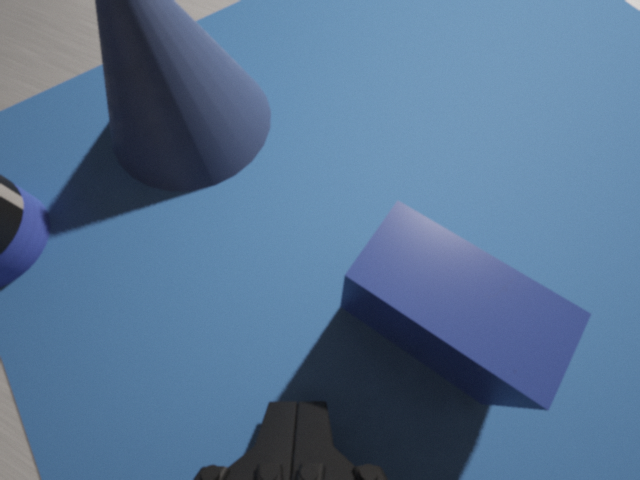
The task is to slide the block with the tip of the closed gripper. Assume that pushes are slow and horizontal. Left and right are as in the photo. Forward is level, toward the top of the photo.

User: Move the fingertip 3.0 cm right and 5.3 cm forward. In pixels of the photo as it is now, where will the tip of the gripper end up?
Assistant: (378, 261)

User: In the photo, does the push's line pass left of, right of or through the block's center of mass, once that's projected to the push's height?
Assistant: Left of it

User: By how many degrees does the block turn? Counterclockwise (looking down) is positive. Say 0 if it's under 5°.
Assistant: -22

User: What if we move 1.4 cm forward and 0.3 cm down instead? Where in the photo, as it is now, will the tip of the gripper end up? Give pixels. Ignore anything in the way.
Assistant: (299, 369)
